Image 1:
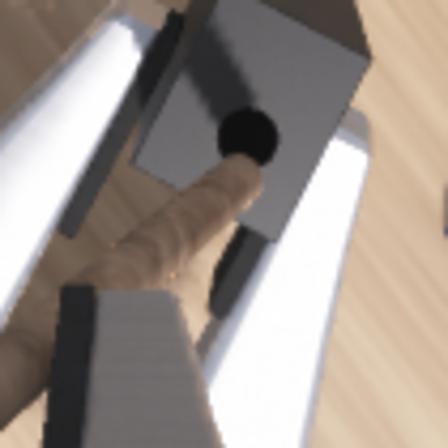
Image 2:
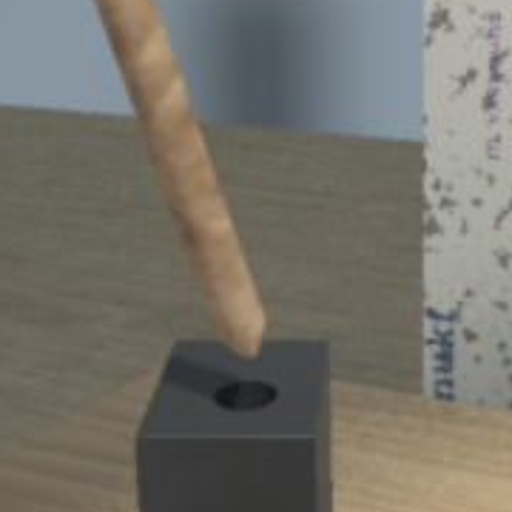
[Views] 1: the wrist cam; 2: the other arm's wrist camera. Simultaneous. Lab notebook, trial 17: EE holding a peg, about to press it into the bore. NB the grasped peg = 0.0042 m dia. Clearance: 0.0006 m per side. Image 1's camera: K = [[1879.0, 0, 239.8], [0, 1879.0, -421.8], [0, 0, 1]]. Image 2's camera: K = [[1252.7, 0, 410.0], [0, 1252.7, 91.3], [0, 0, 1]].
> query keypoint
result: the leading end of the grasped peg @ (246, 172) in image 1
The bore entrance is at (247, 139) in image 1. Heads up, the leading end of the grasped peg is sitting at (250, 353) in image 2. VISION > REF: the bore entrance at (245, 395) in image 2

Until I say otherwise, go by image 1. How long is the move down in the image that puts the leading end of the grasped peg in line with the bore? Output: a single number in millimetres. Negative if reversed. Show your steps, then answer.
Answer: Tip at (246, 172), bore at (247, 139)
Gap along the axis ≈ 4.6 mm
Pushed straight in, it lands at (247, 157)
Its miss has a component of 18.9 px down in the image
Scale that way ≈ 11.63 px/mm
Offset = 18.9 / 11.63 = 1.6 mm
=> -1.6

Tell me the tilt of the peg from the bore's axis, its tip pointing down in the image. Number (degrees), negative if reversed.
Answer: 2
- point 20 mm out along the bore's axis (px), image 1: (247, 207)
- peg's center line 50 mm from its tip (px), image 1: (14, 369)
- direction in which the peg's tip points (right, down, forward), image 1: [0.28, 0.07, 0.96]
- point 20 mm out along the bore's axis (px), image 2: (237, 171)
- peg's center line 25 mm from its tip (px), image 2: (152, 78)
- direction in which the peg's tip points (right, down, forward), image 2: [0.26, 0.91, 0.33]
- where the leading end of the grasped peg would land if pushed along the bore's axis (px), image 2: (251, 403)

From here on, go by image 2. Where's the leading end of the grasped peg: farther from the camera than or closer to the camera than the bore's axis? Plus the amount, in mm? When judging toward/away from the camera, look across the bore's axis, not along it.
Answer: closer, 1.5 mm

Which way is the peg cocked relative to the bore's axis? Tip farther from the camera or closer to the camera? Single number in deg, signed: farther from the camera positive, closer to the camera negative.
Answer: 3

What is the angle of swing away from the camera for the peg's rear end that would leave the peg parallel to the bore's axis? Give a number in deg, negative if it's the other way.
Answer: 3
